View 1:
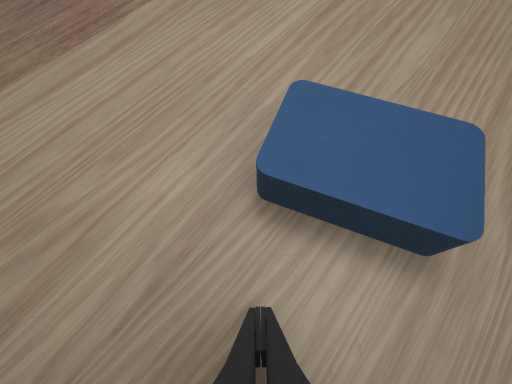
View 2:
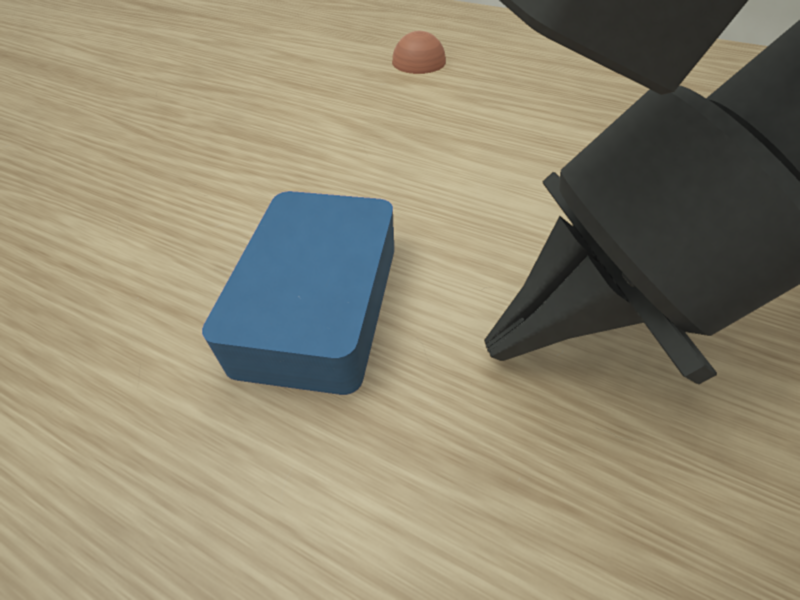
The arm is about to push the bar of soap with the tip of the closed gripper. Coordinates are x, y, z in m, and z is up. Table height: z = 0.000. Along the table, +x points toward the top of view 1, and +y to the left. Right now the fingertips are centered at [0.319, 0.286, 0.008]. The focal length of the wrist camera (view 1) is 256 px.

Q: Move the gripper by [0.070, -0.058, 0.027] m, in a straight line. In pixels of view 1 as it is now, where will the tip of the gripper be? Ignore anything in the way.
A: [406, 119]

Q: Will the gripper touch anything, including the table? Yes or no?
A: Yes

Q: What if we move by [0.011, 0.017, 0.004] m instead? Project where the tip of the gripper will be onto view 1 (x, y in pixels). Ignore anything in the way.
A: [216, 283]

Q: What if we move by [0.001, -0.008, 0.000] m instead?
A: [282, 312]
